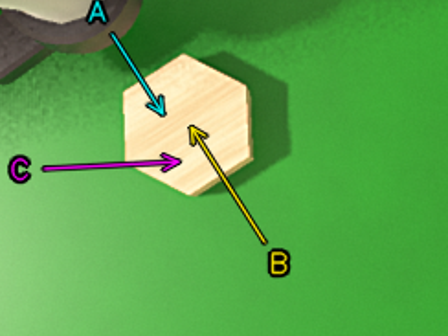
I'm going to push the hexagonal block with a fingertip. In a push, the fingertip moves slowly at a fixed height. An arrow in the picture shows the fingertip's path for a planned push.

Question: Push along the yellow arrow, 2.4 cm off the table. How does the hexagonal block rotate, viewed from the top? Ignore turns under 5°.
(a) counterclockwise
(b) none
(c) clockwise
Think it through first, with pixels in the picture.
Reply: The push goes from (264, 242) to (191, 127).
In the picture, it goes mostly up.
The center of mass is at (189, 126).
The push's line passes through the center of mass.
Pushing up, through the center of mass, slides it with almost no turn.
Answer: b
